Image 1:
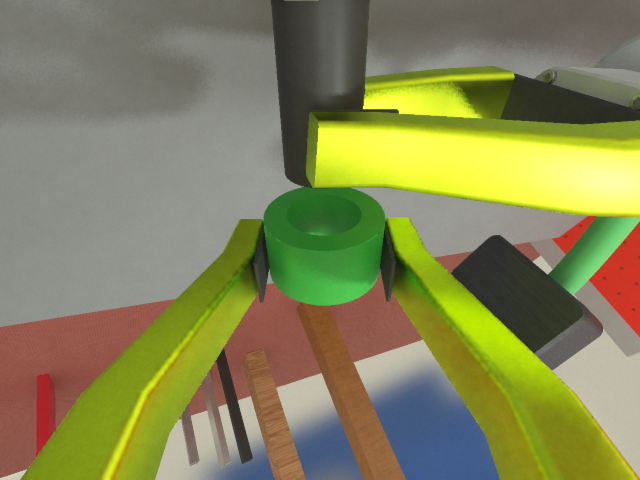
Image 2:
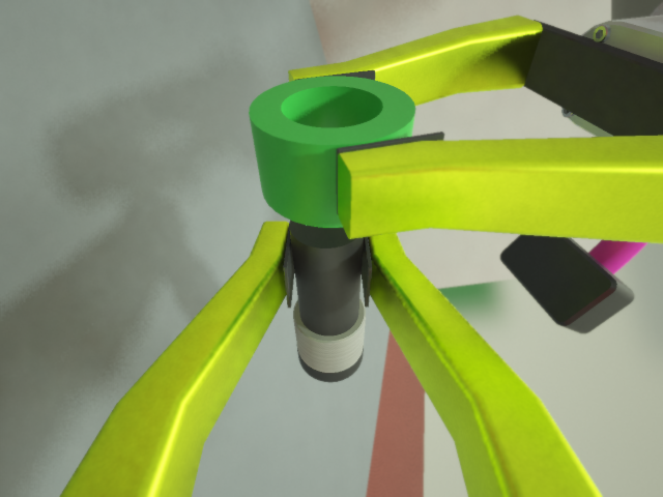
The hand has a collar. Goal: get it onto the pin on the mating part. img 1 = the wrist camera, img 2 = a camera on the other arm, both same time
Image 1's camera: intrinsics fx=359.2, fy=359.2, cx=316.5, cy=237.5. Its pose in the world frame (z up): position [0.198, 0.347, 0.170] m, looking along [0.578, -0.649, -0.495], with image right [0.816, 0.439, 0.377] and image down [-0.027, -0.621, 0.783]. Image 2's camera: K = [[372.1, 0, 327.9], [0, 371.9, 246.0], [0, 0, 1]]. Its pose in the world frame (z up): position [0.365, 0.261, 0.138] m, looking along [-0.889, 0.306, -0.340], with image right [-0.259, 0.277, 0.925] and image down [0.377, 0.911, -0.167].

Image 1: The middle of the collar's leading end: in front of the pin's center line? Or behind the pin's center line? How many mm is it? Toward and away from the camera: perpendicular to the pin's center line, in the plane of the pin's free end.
2.0 mm in front

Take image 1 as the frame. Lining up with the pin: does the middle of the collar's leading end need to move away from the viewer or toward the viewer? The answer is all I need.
Away

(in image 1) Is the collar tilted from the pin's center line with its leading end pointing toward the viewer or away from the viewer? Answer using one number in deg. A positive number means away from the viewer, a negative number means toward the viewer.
0.1
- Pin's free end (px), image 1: (322, 170)
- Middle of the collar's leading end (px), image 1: (324, 213)
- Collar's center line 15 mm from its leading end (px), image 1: (324, 249)
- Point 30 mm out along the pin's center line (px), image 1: (323, 247)
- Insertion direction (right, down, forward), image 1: [-0.02, -0.80, -0.60]
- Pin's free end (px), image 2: (326, 222)
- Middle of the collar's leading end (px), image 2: (332, 182)
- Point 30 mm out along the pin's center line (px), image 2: (323, 129)
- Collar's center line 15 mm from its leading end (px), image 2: (332, 132)
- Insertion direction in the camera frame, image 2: [0.02, 0.73, 0.69]
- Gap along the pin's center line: 14.3 mm
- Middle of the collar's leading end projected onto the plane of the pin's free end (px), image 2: (333, 222)
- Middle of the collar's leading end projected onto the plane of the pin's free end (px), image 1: (323, 173)
